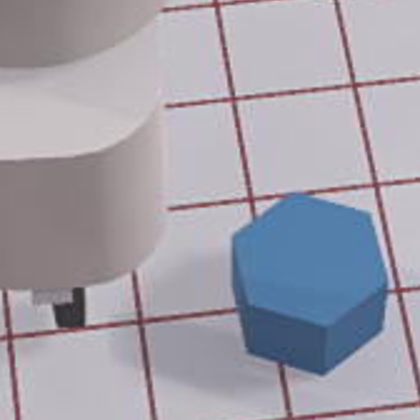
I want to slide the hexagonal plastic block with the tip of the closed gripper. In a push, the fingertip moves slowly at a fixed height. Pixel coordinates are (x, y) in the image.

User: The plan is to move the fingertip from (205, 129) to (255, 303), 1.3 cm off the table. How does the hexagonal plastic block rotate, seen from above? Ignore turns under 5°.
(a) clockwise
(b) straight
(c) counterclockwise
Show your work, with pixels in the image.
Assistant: In the image, it goes mostly down.
The center of mass is at (308, 283).
The push's line passes left of the center of mass.
Pushing down, left of the center of mass, turns it counterclockwise.
Answer: c
